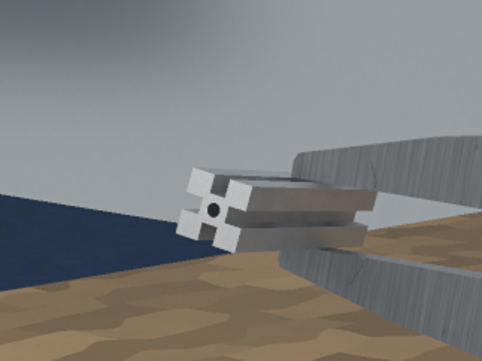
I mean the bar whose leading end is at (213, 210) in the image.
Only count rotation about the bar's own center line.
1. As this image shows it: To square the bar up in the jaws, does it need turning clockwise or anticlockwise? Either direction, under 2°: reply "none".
Anticlockwise

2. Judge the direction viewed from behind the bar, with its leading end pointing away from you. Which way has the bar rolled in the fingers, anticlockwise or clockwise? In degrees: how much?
Anticlockwise, 6°

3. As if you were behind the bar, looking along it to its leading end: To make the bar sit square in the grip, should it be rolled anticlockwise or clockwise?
Clockwise

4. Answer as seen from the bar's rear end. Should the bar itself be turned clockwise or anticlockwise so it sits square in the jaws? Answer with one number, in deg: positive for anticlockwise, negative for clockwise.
-6
